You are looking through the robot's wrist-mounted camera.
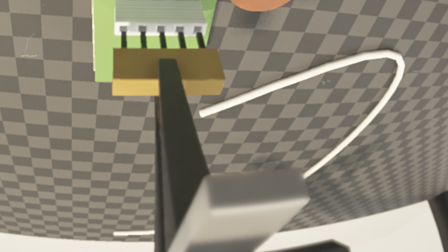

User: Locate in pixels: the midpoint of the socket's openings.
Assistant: [161, 29]

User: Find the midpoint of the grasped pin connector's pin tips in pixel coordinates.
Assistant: [161, 33]

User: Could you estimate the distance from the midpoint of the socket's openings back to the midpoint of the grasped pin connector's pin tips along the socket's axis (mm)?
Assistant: 2.5

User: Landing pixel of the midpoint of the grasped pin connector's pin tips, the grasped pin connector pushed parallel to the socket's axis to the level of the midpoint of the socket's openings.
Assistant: [161, 29]

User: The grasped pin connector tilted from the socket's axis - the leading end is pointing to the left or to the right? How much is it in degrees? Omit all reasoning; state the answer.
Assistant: 0°
